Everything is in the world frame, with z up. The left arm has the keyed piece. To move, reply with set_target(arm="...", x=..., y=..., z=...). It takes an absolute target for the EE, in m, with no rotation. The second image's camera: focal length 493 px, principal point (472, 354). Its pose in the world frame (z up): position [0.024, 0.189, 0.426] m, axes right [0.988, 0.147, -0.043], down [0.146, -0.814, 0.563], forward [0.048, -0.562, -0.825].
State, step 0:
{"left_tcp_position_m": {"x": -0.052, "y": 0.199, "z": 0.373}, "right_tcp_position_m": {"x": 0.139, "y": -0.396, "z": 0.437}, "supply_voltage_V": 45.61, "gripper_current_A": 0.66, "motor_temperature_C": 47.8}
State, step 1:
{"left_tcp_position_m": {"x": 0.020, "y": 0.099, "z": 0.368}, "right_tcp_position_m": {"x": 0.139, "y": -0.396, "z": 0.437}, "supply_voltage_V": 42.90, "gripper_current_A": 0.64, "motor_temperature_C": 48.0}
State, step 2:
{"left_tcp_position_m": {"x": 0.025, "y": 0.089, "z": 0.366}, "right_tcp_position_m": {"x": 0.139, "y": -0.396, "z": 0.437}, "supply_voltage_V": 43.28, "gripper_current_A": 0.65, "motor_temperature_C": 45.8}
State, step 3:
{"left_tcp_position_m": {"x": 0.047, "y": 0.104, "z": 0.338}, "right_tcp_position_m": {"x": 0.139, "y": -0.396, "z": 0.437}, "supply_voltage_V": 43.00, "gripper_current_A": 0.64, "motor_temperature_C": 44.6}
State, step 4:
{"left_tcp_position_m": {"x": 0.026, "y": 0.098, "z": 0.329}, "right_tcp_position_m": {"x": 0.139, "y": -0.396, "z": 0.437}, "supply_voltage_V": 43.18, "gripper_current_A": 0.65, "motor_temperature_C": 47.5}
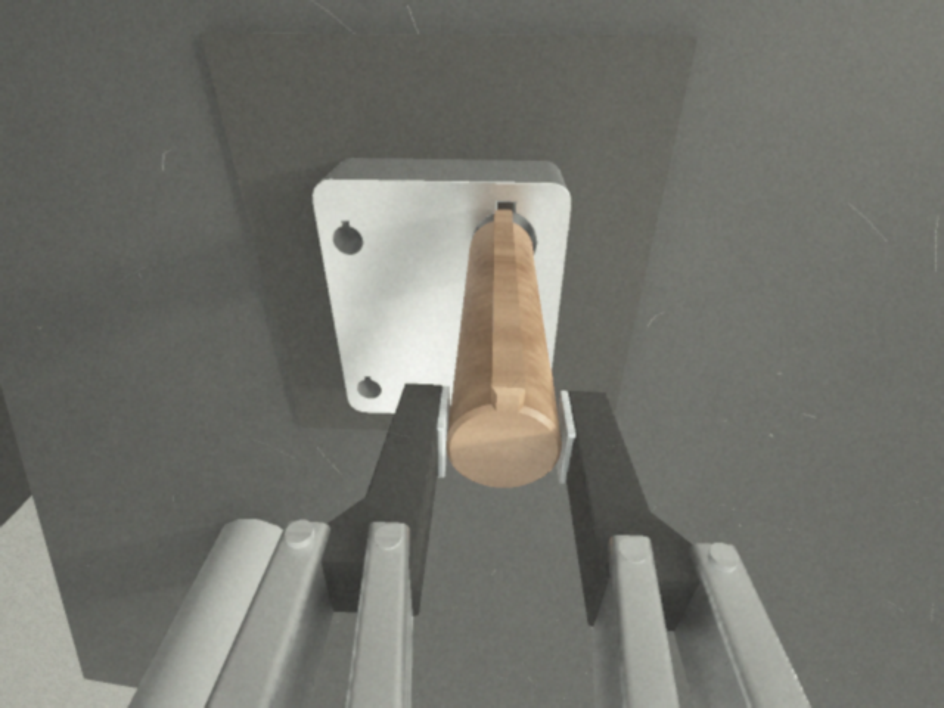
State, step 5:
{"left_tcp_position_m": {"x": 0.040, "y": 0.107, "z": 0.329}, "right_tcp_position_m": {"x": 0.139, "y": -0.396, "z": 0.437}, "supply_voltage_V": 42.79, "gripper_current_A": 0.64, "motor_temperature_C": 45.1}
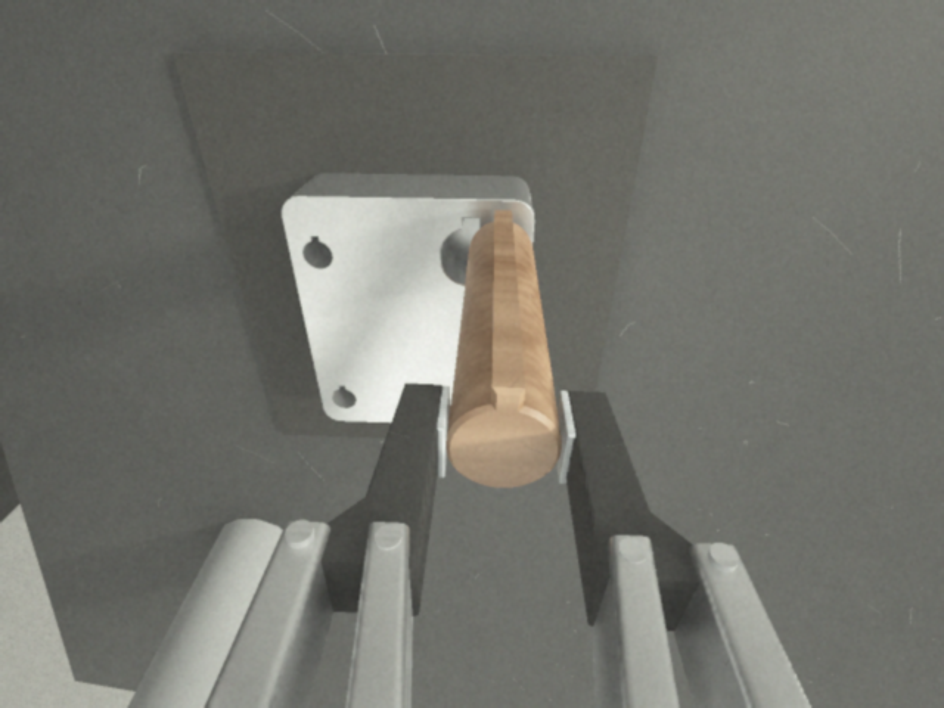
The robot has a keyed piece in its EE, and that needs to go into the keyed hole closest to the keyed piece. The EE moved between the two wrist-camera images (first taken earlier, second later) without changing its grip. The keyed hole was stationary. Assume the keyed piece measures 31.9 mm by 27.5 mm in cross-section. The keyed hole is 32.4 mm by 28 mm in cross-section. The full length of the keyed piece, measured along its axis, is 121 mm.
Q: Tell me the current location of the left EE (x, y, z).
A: {"x": 0.040, "y": 0.107, "z": 0.329}
